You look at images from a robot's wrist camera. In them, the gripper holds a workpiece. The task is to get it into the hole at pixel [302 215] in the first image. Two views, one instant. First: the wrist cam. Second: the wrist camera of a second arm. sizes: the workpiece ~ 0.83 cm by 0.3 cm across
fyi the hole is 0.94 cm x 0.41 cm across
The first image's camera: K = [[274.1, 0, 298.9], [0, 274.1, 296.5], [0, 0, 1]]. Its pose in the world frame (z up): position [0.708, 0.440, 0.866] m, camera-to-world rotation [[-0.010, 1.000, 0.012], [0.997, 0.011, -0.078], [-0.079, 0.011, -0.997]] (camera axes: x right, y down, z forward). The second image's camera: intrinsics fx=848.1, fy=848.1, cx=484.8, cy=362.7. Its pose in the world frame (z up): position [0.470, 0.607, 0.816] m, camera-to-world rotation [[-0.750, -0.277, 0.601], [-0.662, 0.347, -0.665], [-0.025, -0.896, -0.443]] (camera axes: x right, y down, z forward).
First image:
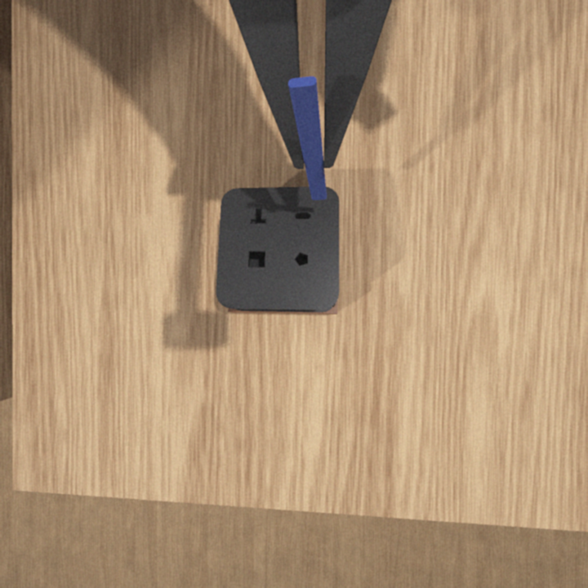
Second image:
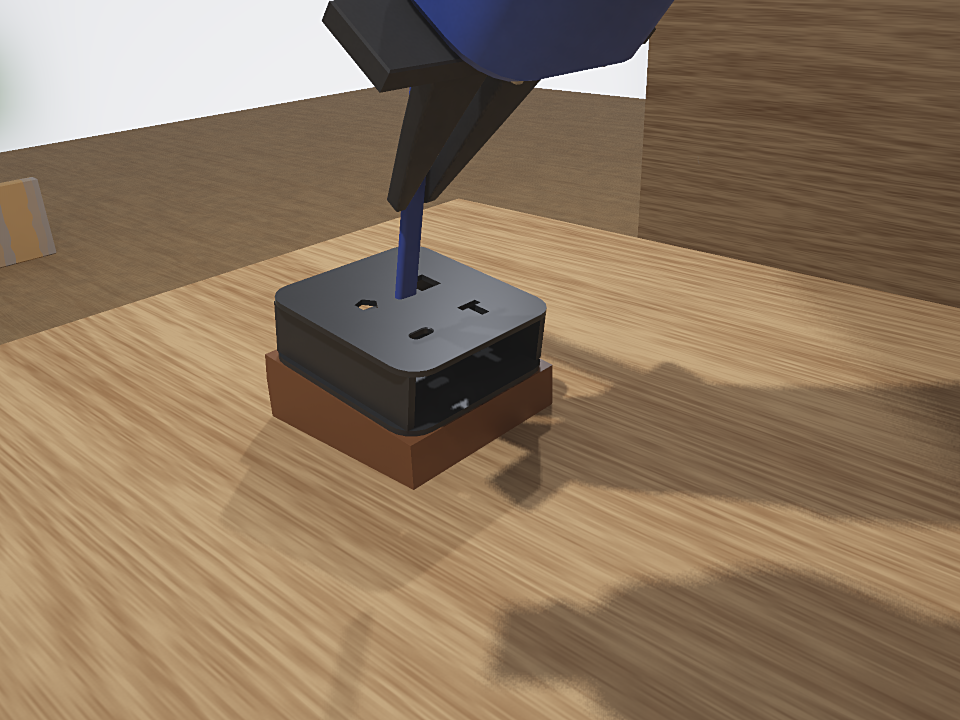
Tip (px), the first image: [319, 197]
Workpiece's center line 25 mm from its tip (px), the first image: [315, 170]
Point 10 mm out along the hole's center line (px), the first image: [301, 208]
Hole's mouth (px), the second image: [421, 333]
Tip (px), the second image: [405, 295]
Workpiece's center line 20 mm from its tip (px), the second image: [410, 235]
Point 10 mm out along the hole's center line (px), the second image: [422, 306]
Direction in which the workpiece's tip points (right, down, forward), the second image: [-0.11, 0.87, 0.47]
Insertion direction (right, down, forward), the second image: [-0.07, 0.85, 0.52]
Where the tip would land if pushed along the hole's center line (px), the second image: [404, 345]
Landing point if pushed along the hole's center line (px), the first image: [319, 211]
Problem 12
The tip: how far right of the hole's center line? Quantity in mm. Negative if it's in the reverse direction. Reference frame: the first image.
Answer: 10.2
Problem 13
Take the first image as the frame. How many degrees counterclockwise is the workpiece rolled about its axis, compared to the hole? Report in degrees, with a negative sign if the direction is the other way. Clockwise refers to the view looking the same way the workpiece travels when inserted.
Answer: 0
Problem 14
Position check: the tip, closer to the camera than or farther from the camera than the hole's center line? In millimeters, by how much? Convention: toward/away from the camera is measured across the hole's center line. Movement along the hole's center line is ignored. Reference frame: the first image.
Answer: 1.3 mm farther
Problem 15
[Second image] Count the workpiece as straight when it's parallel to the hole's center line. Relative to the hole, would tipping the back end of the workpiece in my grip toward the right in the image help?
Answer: No
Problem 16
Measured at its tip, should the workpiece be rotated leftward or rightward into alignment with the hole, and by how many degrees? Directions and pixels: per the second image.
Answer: Rightward, 3°
